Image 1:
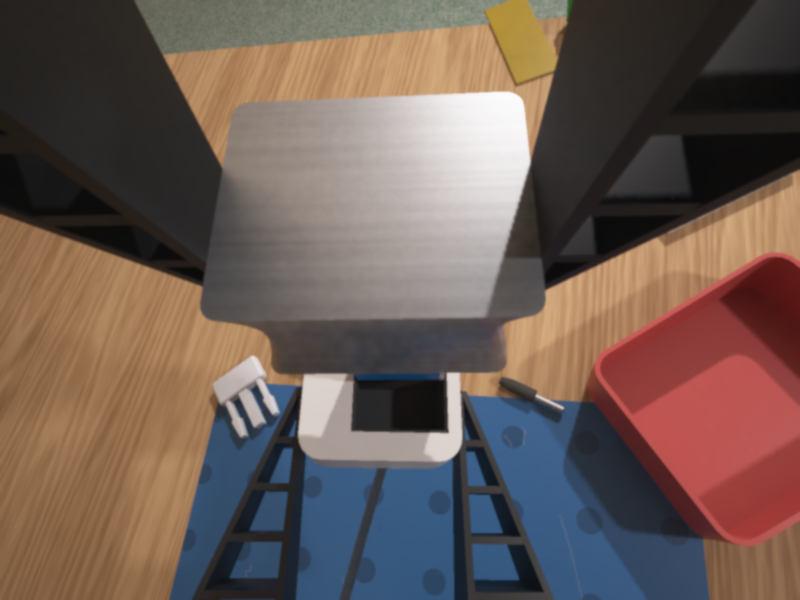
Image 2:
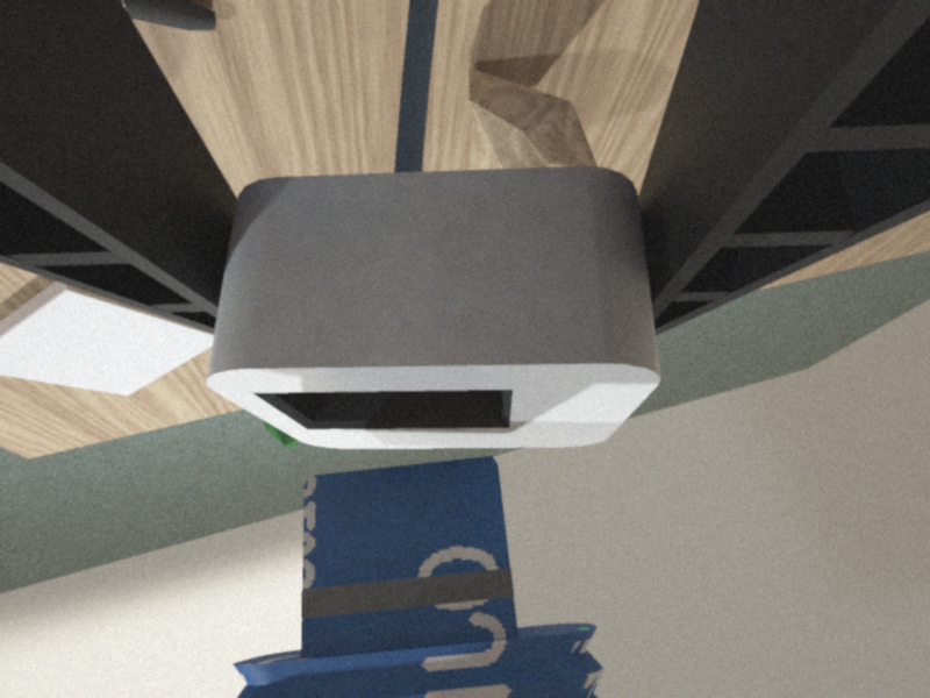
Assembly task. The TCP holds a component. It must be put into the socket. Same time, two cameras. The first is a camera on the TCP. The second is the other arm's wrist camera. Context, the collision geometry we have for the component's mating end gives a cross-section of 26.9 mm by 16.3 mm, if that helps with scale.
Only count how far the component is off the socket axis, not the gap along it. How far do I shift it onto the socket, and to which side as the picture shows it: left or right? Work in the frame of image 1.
2.4 mm to the right

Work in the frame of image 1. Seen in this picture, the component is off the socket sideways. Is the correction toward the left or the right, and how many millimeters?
Toward the right, 2.4 mm

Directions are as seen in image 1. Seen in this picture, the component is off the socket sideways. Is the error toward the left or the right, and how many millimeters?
Toward the left, 2.4 mm

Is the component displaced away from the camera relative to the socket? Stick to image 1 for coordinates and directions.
Yes

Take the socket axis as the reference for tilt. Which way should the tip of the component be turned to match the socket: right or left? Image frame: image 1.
Left

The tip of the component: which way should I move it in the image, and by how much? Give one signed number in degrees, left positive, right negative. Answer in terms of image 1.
5°

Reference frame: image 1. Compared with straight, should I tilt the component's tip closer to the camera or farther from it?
Closer to the camera.
